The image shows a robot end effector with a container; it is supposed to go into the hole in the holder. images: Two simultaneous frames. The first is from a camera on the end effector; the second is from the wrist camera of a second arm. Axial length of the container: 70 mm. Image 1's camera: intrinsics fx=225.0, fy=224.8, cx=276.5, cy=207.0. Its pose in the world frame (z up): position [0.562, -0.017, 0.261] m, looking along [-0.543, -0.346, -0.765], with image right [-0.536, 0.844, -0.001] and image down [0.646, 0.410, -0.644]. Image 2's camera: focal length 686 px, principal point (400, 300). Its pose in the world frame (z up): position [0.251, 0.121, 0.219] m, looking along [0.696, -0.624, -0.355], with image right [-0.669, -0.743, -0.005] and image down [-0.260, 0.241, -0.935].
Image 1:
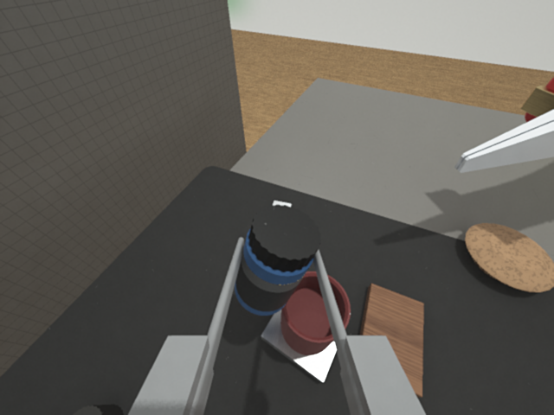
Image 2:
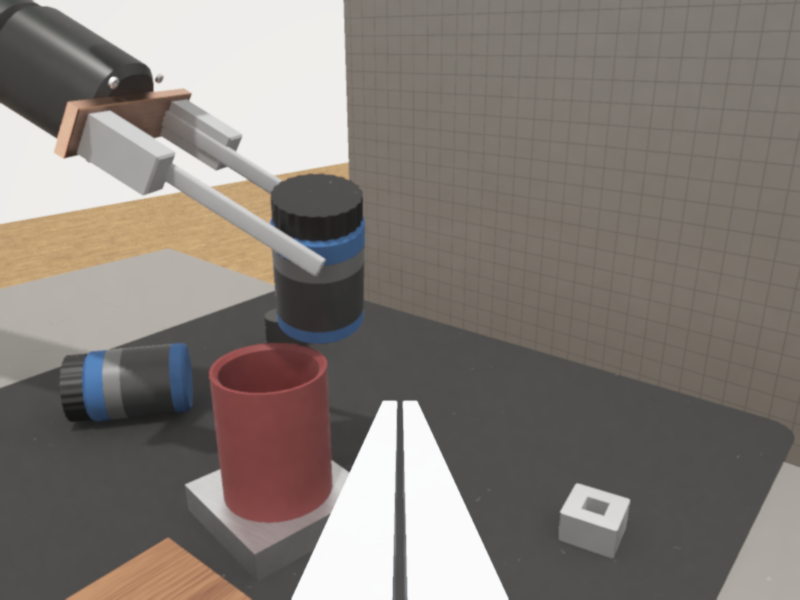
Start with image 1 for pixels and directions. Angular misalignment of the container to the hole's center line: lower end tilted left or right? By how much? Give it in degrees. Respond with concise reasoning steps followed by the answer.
Lower end at (262, 288)
50 mm back along its center line: (278, 249)
If it were straight, that would be at (257, 257)
The difference has a component of 18.5 px right
At about 1.62 px/mm, that's 18.5 / 1.62 = 11.4 mm
Its upper end leans asin(11.4 / 50) = 13° that way, so its lower end points left
So: Left, 13°

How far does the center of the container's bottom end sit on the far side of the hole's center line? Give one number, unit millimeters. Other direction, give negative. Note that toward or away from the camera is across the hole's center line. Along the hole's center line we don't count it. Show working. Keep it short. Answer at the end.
Image 1: lower end at (262, 288), hole at (315, 303)
Image 2: lower end at (320, 318), hole at (268, 366)
Let g be the gap along the axis, d the offset away from image 1's camera, and s the offset to the right in image 1
s ≈ -42.2 mm
In image 1 it looks -8.3 mm out along the axis: 0.33 g + 0.89 d + 0.32 s = -8.3
In image 2 it looks 21.3 mm out along the axis: 0.9 g - 0.26 d - 0.35 s = 21.3
Solving: g = 8.1 mm, d = 2.9 mm
So: 2.9

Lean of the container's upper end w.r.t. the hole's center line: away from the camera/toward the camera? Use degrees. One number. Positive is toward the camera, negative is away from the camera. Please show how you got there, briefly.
Lower end at (262, 288)
50 mm back along its center line: (278, 249)
If it were straight, that would be at (257, 257)
The difference has a component of 11.7 px away from the camera
At about 1.47 px/mm, that's 11.7 / 1.47 = 8.0 mm
Its upper end leans asin(8.0 / 50) = 9° that way, so its lower end points toward the camera
So: -9

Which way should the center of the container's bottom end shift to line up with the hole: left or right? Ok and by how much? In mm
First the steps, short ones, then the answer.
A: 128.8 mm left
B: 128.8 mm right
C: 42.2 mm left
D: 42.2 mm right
Lower end at (262, 288), hole at (315, 303)
Gap along the axis ≈ 8.1 mm
Pushed straight in, it lands at (262, 291)
Its miss has a component of 54.0 px left
Scale that way ≈ 1.28 px/mm
Offset = 54.0 / 1.28 = 42.2 mm
So: D

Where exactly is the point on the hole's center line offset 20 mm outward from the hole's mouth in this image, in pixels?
(319, 294)

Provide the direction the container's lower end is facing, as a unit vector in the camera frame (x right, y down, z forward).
[-0.25, 0.71, 0.66]

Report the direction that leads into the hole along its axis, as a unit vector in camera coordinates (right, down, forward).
[0.00, 0.64, 0.77]

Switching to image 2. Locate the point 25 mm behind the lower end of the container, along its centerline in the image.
(319, 277)

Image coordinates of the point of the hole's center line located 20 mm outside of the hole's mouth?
(265, 326)

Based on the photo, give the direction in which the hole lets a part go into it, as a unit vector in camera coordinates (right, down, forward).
[0.01, 0.93, 0.35]

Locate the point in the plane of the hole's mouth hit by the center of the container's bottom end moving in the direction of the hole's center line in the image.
(321, 333)
